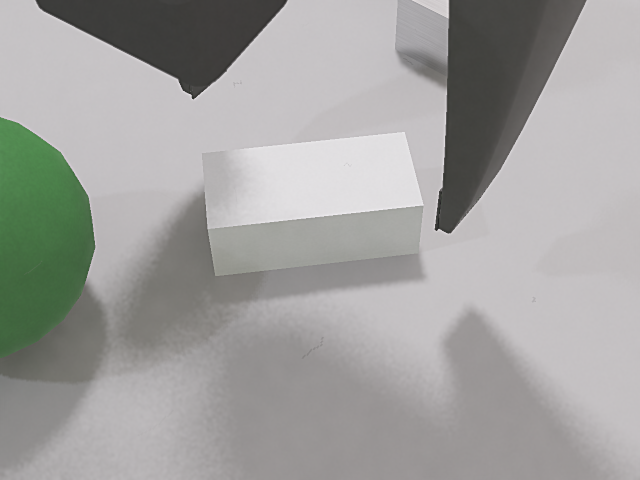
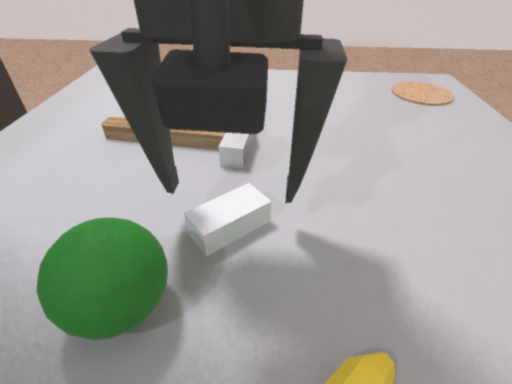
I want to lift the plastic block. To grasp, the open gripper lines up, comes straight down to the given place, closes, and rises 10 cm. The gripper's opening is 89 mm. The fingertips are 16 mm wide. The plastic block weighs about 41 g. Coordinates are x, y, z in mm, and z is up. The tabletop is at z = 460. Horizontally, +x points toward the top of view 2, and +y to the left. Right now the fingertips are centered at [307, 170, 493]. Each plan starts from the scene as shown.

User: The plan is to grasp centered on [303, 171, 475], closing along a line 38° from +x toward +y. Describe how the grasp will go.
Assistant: It's held firmly, and lifts cleanly.

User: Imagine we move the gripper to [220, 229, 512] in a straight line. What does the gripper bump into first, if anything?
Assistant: The ball

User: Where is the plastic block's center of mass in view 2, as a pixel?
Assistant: [229, 217]
